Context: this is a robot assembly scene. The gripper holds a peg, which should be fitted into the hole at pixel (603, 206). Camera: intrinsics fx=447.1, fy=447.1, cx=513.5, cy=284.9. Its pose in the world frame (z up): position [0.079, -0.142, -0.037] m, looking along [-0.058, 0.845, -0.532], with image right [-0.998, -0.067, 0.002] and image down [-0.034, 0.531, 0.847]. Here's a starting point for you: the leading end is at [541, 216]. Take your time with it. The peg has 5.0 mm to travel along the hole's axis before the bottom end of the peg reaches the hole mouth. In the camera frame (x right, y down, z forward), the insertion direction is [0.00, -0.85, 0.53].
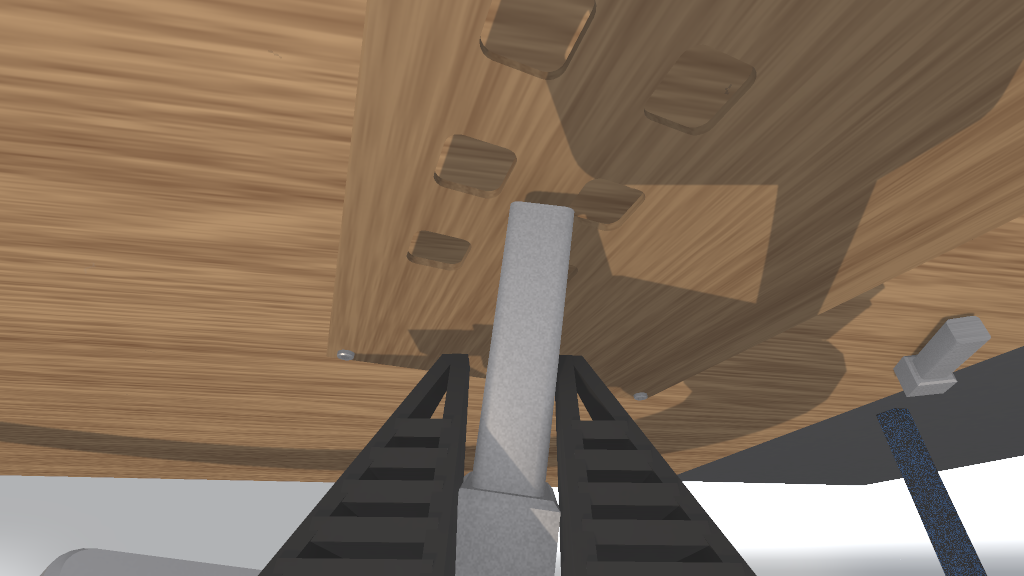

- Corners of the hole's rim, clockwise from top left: [592, 175], [651, 193], [614, 233], [559, 218]
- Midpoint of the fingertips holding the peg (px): [512, 361]
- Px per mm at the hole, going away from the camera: 3.8
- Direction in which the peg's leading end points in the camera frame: [0.13, -0.97, 0.23]
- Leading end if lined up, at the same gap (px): [607, 228]
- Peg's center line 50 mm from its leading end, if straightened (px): [557, 572]
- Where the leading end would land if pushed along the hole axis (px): [540, 194]

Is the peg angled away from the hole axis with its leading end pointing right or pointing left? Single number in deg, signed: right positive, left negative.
+11

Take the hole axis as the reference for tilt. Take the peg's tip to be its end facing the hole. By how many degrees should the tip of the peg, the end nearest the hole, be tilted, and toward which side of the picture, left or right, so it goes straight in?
11° to the left

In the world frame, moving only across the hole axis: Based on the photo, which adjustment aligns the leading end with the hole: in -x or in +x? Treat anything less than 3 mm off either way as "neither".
-x

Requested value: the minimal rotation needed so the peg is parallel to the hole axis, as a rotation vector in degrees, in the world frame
[19, -6, 0]

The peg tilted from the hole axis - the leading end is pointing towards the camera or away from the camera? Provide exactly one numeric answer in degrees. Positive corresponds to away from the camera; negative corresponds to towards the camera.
-17

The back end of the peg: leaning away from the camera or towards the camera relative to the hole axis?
Away

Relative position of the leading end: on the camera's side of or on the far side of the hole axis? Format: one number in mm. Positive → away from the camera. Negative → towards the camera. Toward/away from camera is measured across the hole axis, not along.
-5.1

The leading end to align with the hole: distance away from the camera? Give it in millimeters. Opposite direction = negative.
+5.1

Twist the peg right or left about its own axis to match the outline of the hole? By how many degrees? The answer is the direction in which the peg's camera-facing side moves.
Right, 21°

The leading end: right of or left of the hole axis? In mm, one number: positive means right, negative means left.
-10.8
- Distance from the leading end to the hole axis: 11.9 mm
